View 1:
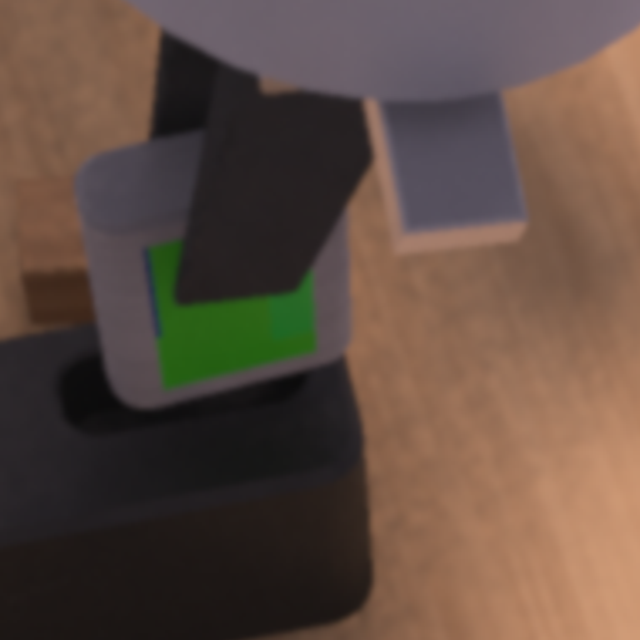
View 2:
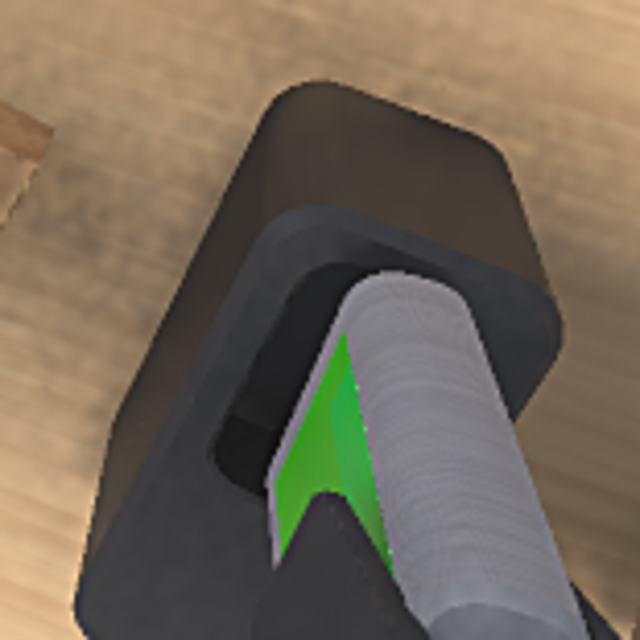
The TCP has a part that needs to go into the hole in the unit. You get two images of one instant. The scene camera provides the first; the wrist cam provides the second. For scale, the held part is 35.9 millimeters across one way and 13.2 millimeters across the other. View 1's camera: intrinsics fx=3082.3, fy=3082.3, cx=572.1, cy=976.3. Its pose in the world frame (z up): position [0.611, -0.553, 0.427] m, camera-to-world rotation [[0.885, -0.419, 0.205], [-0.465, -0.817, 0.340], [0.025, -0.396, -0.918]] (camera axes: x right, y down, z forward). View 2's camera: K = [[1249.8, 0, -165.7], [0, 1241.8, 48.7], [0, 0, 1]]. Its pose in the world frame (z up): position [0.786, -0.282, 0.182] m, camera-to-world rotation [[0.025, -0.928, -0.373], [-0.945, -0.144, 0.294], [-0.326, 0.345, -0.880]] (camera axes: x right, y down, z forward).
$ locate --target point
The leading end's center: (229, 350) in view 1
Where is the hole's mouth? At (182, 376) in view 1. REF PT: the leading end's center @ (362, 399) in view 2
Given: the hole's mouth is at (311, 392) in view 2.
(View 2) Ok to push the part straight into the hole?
Not yet. Tilt the part's tail end 4 deg to the left, pivoting on its leading end. Turn it 5 deg clockwise, as seen from its tail end. Shift the part 5.6 mm to the left and 5.2 mm away from the viewer. Then push it straight in.

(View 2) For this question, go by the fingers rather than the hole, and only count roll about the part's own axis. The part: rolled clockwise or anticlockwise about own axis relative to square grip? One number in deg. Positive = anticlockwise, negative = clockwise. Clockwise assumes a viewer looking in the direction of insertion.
+6

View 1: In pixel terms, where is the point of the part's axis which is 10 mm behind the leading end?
(225, 314)

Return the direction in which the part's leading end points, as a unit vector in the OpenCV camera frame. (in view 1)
[-0.05, 0.32, 0.94]

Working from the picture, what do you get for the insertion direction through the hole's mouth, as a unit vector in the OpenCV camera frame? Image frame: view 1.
[-0.02, 0.40, 0.92]

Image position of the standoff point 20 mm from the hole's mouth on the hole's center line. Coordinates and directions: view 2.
(312, 499)

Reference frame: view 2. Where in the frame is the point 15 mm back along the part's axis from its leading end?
(380, 488)

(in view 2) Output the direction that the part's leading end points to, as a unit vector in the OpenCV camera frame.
[0.25, -0.37, 0.90]

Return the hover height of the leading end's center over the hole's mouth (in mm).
8.3

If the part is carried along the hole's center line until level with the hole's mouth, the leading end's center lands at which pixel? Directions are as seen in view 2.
(359, 358)

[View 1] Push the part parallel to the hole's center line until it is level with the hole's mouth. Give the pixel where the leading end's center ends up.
(234, 383)

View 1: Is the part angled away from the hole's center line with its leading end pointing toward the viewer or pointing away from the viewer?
away

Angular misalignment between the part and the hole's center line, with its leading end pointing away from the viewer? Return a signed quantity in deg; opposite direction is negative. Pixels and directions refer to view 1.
+5

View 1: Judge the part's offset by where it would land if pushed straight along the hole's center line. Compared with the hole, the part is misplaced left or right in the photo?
Right
